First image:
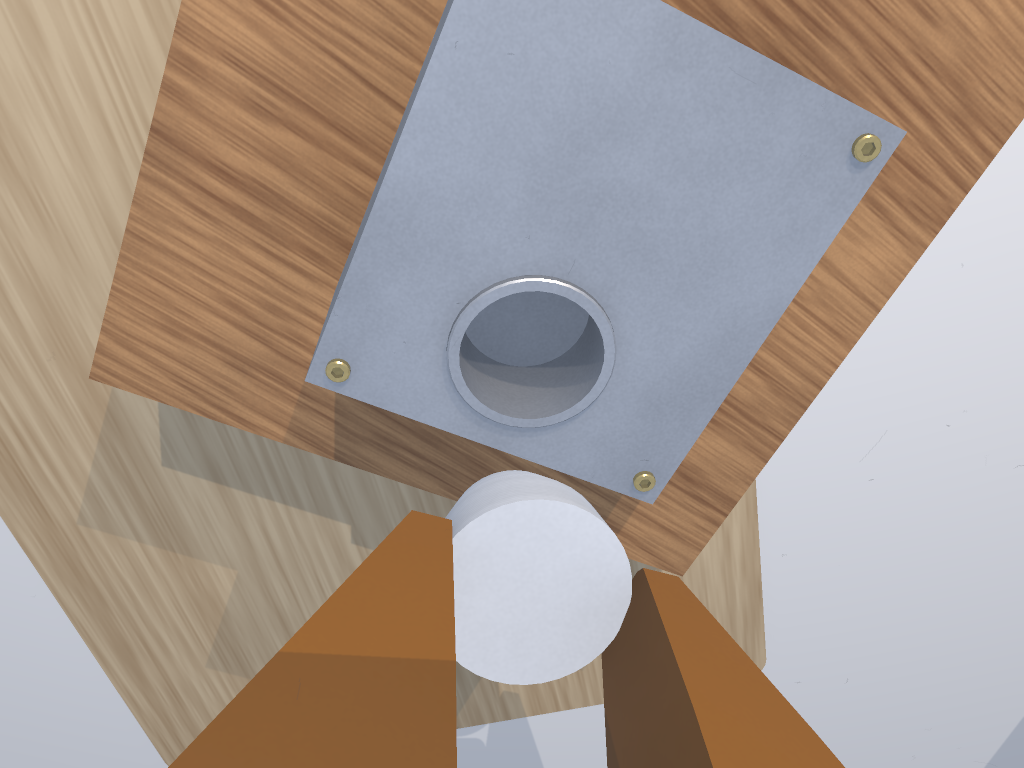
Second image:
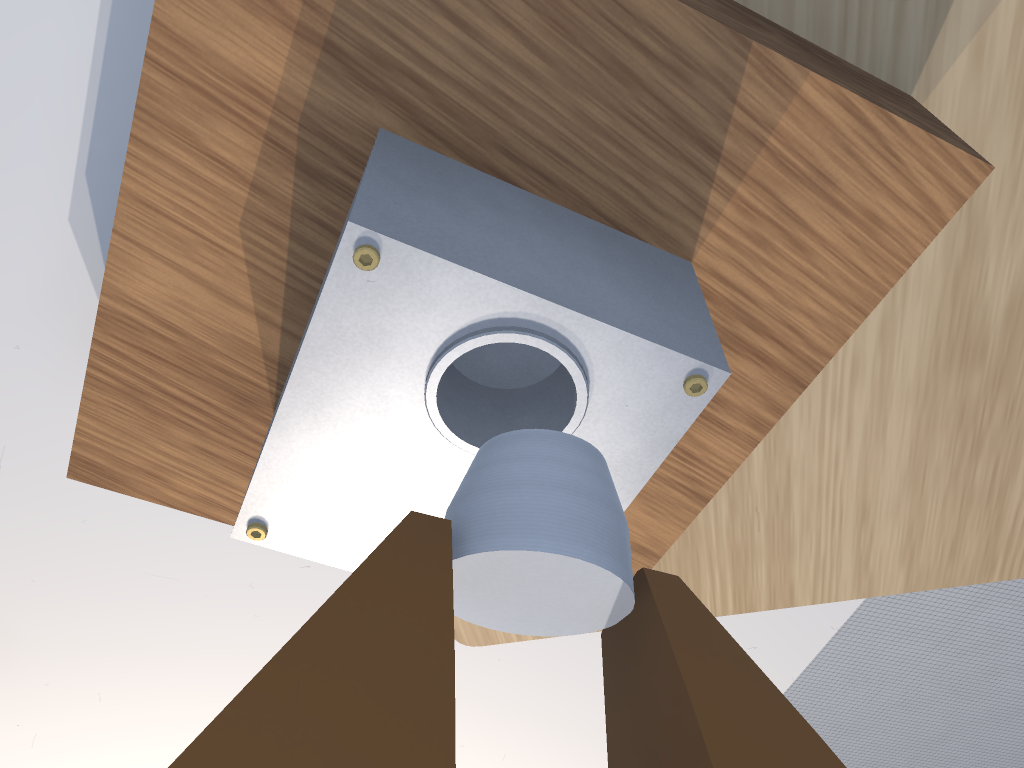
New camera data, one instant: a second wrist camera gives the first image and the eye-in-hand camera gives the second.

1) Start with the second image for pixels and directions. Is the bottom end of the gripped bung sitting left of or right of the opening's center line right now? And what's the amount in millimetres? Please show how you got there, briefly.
Leading end at (541, 466), opening at (506, 400)
Gap along the axis ≈ 36.0 mm
Pushed straight in, it lands at (535, 343)
Its miss has a component of 29.9 px right
Scale that way ≈ 4.82 px/mm
Offset = 29.9 / 4.82 = 6.2 mm
Answer: 6.2 mm right

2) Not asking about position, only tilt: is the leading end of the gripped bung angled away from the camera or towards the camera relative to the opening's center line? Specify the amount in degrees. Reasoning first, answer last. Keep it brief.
If it were straight, the gripped bung would be seen about 43° from end-on
It's seen about 58° from end-on
Its rear end leans 58 - 43 = 15° away from the camera, so its leading end points towards the camera
Answer: 15° towards

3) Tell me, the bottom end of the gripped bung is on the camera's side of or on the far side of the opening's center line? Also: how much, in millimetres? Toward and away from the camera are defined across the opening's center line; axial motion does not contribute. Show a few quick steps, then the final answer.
The second image: leading end at (541, 466), opening at (506, 400)
The first image: leading end at (511, 528), opening at (531, 357)
Let g be the gap along the axis, d the offset away from the second image's camera, and s the offset to the right in the second image
s ≈ 6.2 mm
In the second image it looks 11.0 mm out along the axis: 0.62 g + 0.78 d - 0.02 s = 11.0
In the first image it looks 29.3 mm out along the axis: 0.48 g - 0.87 d - 0.1 s = 29.3
Solving: g = 36.1 mm, d = -14.5 mm
Answer: 14.5 mm to the camera's side
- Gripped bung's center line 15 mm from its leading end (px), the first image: (523, 569)
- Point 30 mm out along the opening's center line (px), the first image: (543, 440)
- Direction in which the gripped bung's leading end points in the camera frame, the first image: [-0.14, -0.26, 0.95]
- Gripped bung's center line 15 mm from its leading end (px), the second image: (534, 547)
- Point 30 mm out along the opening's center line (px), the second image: (506, 502)
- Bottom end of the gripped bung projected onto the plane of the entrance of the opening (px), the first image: (503, 418)

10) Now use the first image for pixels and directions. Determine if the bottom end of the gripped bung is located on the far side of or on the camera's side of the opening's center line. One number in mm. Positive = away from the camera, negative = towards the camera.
+13.9
